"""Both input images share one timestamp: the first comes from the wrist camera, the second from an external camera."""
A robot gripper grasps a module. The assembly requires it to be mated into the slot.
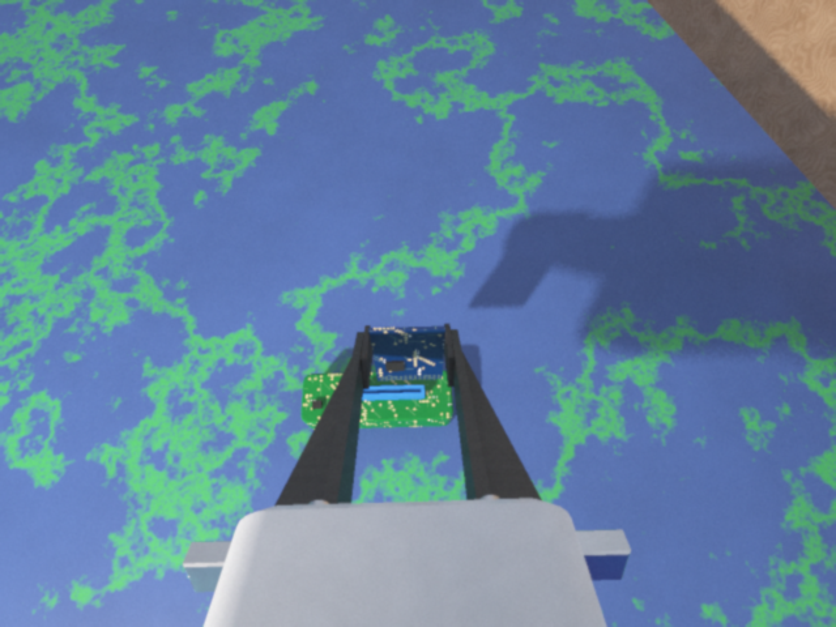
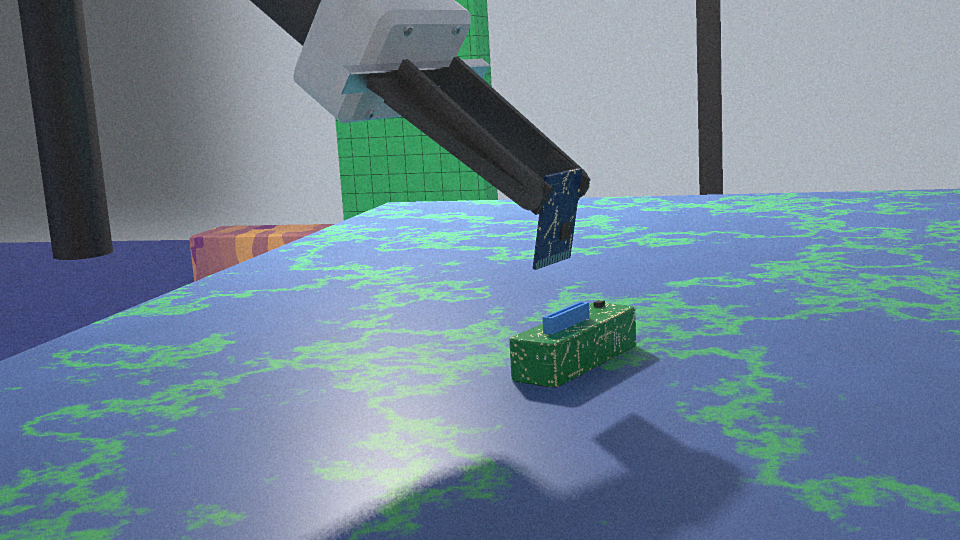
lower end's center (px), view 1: (409, 378)
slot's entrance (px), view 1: (391, 390)
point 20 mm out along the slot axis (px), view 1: (388, 379)
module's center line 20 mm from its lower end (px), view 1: (408, 354)
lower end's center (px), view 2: (551, 263)
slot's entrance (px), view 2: (566, 309)
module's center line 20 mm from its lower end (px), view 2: (557, 217)
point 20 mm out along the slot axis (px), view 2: (564, 263)
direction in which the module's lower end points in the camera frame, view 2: [-0.10, 0.95, 0.30]
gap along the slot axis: 21.7 mm
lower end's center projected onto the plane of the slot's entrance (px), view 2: (554, 314)
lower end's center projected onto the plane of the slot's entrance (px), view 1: (410, 391)
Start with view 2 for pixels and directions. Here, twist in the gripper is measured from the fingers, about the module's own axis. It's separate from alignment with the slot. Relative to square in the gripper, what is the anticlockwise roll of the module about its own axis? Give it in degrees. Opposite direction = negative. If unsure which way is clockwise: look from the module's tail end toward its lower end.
0.0
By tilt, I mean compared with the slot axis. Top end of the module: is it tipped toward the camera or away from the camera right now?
toward
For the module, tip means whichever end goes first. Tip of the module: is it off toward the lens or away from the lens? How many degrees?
Away from the lens, 6.0°
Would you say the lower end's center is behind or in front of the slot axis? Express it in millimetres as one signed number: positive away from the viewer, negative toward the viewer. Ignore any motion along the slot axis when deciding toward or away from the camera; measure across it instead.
-7.5
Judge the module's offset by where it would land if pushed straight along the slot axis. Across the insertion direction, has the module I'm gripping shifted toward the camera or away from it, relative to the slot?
It has shifted toward the camera.
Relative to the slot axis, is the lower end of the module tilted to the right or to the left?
left
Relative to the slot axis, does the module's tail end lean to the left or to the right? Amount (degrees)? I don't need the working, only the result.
9.5° right
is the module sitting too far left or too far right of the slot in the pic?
too far left
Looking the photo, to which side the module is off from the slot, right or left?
Left
